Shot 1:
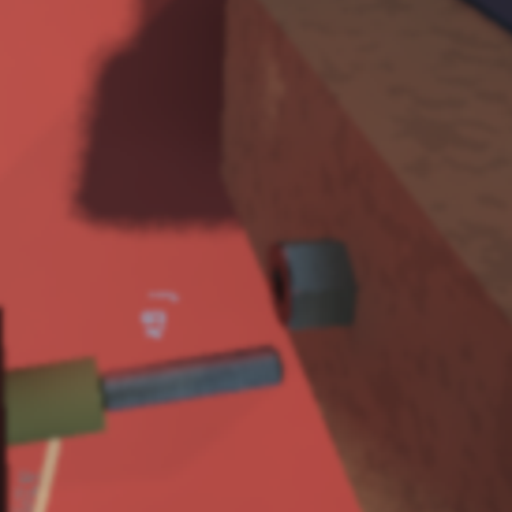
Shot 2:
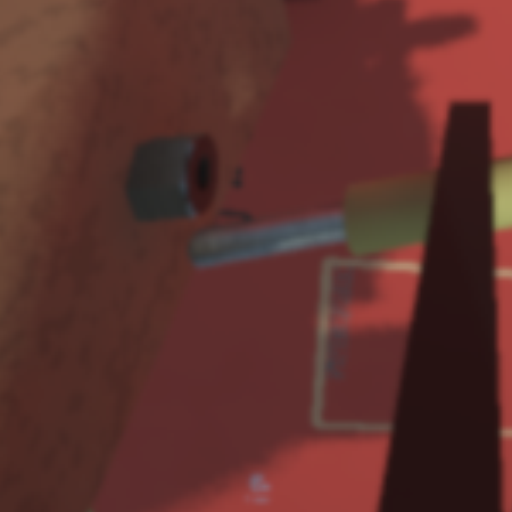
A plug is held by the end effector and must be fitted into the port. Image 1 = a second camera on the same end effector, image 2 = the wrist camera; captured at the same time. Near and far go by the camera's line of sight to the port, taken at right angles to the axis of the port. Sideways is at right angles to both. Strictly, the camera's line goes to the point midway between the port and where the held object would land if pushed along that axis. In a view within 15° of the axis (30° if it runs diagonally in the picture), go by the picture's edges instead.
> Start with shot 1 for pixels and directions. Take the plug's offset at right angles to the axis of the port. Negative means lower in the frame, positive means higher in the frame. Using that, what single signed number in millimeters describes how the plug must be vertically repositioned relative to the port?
+8.0 mm

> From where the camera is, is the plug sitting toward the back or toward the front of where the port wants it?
front

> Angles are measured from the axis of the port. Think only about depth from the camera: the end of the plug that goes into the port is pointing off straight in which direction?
Toward the camera

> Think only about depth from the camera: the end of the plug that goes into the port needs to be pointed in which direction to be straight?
Away from the camera

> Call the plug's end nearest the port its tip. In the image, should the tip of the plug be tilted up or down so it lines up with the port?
down

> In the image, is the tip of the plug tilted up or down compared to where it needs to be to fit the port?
up
